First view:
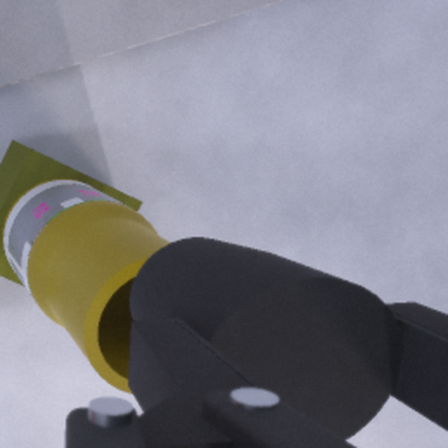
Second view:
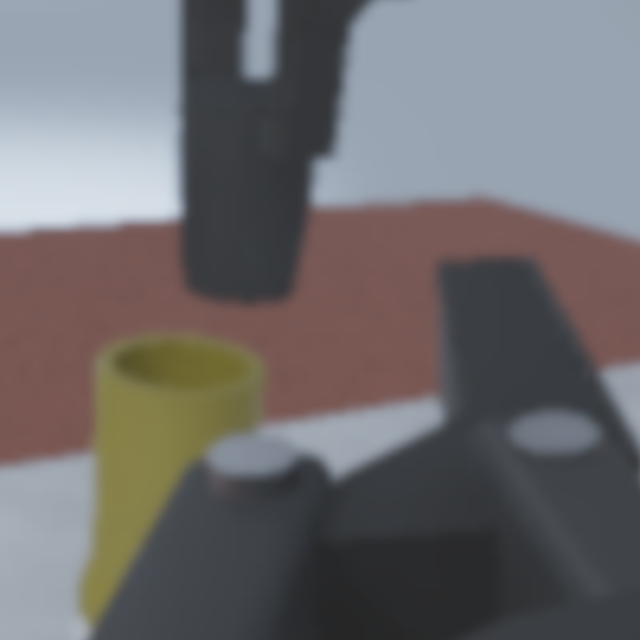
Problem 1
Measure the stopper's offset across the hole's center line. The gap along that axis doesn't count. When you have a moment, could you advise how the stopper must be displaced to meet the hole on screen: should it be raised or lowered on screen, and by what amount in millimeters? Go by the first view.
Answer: Lowered, 12.1 mm
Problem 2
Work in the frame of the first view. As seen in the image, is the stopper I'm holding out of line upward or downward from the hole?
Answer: upward
